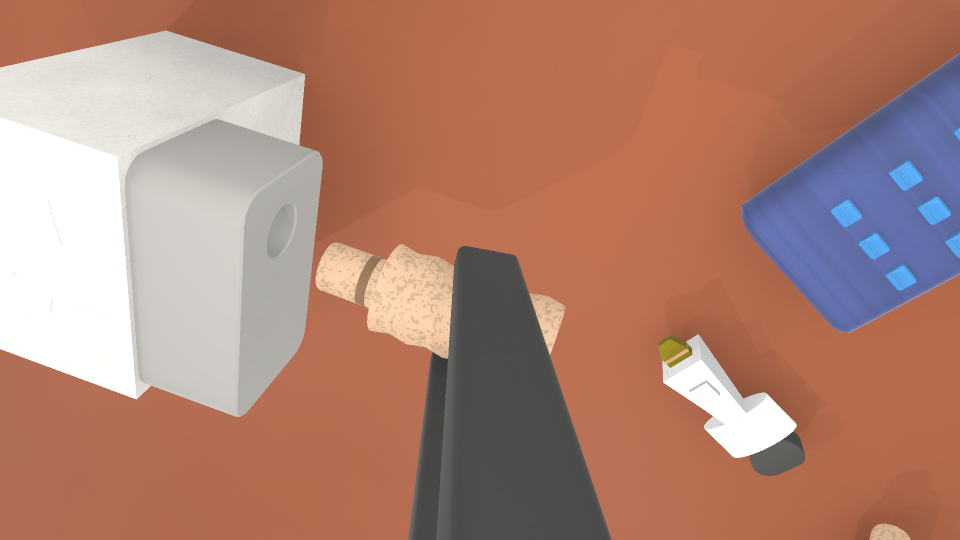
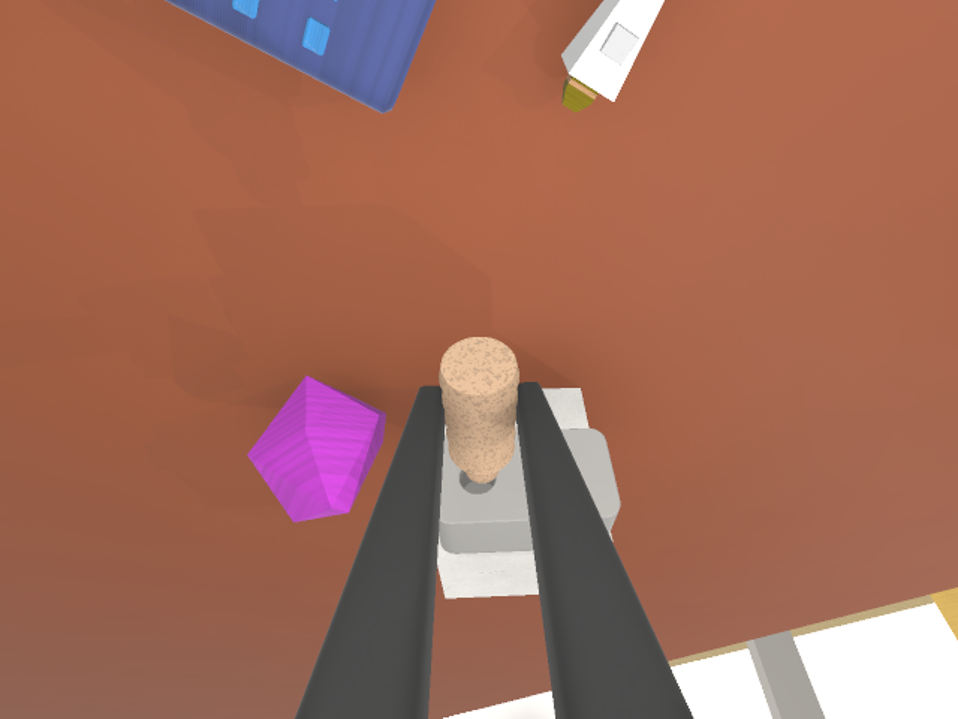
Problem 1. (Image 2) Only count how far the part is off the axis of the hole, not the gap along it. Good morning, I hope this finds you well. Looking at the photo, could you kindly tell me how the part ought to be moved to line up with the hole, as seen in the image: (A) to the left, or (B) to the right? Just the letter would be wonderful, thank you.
A

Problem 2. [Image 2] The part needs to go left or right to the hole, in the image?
Left

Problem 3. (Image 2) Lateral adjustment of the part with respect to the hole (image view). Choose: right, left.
Left

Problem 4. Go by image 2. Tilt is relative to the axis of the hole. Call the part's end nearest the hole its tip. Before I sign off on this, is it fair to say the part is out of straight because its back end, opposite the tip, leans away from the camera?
No

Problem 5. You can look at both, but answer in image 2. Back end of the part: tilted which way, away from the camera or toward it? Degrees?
Toward the camera, 2.1°

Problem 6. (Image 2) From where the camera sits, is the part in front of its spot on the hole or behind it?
in front
